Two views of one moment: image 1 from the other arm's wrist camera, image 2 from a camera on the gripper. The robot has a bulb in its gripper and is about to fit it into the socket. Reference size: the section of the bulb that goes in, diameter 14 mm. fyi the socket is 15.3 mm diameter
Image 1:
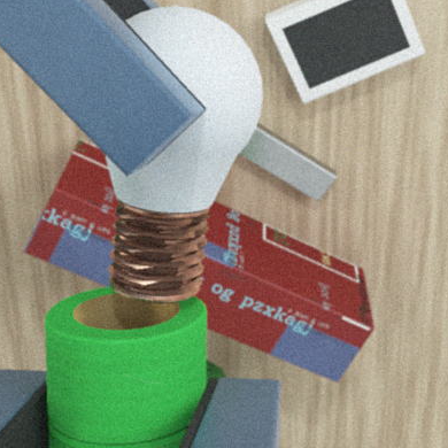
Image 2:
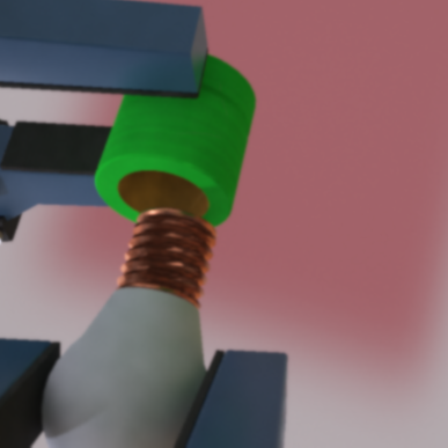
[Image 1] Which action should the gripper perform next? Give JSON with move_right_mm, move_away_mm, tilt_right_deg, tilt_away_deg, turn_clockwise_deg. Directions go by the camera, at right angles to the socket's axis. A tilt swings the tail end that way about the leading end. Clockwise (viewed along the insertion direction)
{"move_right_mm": -4.0, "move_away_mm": -1.9, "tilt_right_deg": -6, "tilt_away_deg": 4, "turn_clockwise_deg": 0}

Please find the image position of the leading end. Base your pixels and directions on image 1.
(154, 286)

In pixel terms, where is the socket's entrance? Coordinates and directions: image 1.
(127, 310)

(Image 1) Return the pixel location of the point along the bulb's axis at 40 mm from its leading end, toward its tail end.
(184, 20)

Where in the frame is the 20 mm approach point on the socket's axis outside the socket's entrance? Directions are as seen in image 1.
(125, 177)

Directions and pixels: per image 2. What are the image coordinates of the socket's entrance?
(163, 197)

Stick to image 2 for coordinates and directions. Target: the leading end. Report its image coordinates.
(178, 224)

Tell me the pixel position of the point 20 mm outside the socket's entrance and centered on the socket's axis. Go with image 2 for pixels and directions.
(131, 307)

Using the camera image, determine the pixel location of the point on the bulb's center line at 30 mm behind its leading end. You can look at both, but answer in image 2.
(127, 407)

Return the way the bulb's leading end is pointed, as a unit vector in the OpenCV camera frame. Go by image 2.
[0.16, -0.83, 0.53]

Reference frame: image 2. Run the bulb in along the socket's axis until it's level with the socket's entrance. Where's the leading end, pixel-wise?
(182, 210)

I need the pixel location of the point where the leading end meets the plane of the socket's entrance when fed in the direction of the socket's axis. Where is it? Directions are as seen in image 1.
(154, 304)
